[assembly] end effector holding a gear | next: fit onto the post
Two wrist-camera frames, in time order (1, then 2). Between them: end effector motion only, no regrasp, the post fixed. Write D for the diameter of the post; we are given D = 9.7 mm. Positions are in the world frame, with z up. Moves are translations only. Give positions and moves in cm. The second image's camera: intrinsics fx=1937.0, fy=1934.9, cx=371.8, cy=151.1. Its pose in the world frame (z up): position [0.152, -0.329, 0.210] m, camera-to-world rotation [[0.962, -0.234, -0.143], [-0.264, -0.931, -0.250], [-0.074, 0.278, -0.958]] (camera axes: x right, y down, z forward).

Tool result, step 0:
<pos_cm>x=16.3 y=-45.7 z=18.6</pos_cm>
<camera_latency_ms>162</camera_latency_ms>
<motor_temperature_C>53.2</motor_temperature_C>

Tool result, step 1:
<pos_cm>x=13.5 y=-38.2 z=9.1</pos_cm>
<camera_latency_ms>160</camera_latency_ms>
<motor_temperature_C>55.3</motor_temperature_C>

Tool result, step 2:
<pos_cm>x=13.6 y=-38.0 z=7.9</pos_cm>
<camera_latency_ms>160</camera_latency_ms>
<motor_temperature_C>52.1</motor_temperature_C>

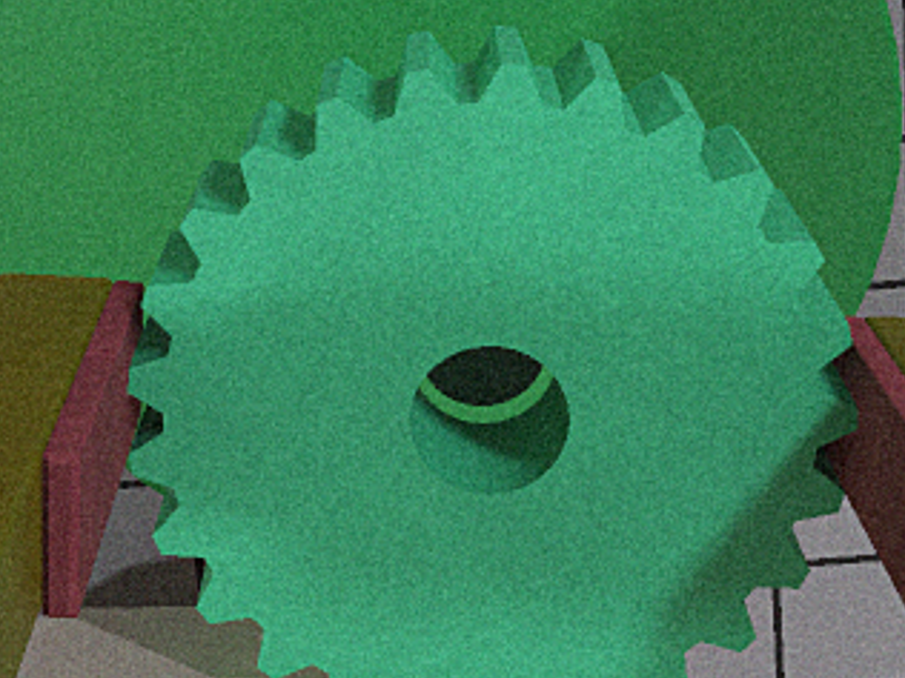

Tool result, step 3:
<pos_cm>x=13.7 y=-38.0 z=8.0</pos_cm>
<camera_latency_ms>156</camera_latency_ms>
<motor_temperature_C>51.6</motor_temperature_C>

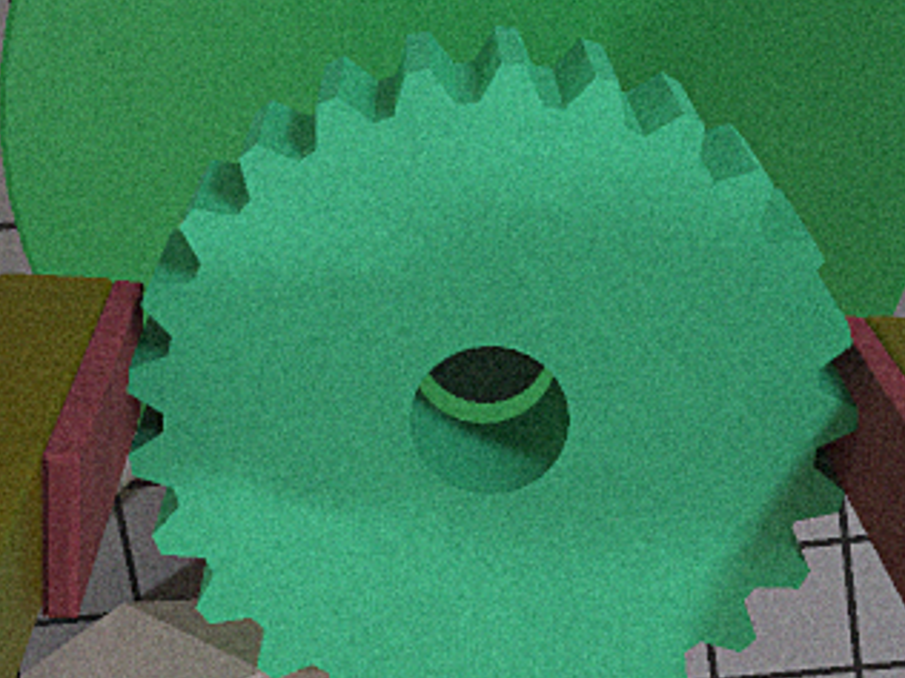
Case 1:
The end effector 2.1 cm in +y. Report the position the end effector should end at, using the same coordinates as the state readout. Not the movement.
x=13.7 y=-35.9 z=8.0
